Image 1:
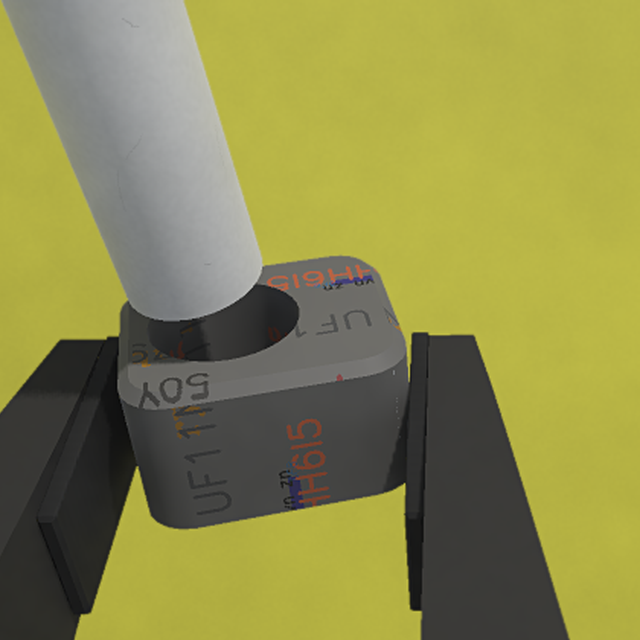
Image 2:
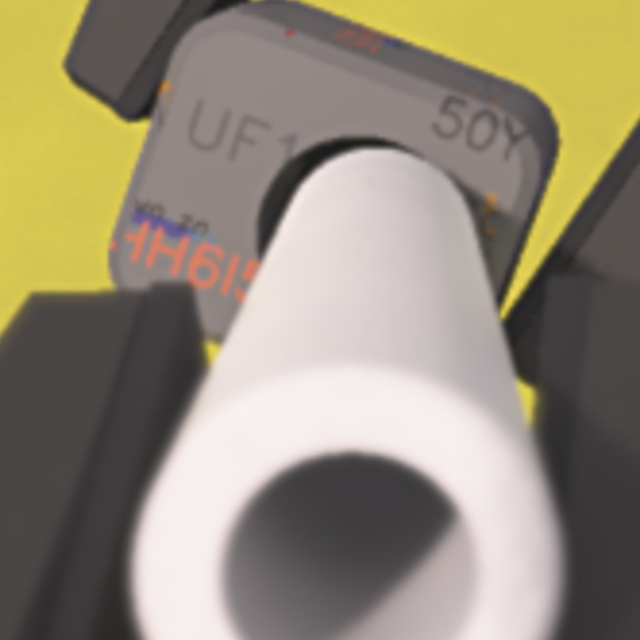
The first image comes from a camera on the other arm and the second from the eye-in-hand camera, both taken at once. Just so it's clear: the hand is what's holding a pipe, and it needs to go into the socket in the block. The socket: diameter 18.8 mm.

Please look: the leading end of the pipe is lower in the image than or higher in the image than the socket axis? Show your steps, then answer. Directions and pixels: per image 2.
Tip at (379,242), socket at (361,239)
Gap along the axis ≈ 7.7 mm
Pushed straight in, it lands at (393,227)
Its miss has a component of 11.7 px toward the top of the picture
Scale that way ≈ 10.99 px/mm
Offset = 11.7 / 10.99 = 1.1 mm
Answer: higher
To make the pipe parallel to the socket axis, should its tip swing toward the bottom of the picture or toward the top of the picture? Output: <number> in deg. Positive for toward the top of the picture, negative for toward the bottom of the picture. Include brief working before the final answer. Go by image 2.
Tip at (379,242)
50 mm back along its center line: (372,314)
If it were straight, that would be at (256,369)
The difference has a component of 52.8 px toward the top of the picture
At about 14.24 px/mm, that's 52.8 / 14.24 = 3.7 mm
Its back end leans asin(3.7 / 50) = 4° that way, so its tip points toward the bottom of the picture
Answer: 4
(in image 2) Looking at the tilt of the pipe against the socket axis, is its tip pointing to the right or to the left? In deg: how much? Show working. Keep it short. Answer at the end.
Tip at (379,242)
50 mm back along its center line: (372,314)
If it were straight, that would be at (256,369)
The difference has a component of 116.0 px to the right
At about 14.66 px/mm, that's 116.0 / 14.66 = 7.9 mm
Its back end leans asin(7.9 / 50) = 9° that way, so its tip points to the left
Answer: left, 9°
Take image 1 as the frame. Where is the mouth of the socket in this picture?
(223,320)
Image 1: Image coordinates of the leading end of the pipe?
(194,276)
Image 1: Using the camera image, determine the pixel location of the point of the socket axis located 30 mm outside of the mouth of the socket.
(180,84)
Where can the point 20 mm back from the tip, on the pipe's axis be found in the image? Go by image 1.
(140,127)
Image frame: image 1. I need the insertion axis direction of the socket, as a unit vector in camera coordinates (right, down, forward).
[0.04, 0.83, 0.56]
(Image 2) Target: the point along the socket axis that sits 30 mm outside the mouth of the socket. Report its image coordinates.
(294,305)
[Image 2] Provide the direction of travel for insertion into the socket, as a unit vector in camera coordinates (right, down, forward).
[0.00, -0.20, 0.98]
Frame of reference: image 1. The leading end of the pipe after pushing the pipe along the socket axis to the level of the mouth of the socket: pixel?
(205,331)
